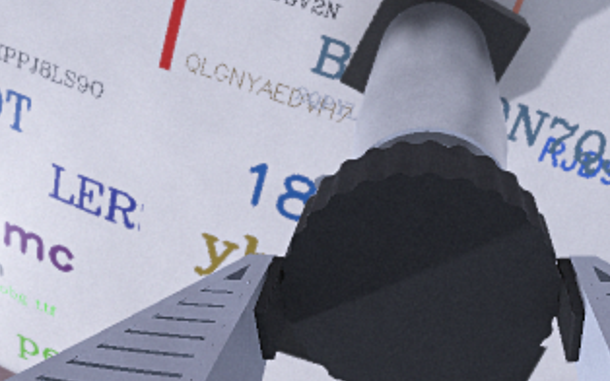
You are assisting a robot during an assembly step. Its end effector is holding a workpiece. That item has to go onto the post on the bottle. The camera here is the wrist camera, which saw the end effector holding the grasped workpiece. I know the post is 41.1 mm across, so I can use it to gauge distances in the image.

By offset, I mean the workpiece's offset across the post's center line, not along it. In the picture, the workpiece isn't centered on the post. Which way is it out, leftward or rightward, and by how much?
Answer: Leftward, 0.8 mm

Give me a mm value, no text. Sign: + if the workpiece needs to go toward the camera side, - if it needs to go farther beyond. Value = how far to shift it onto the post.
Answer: -10.9
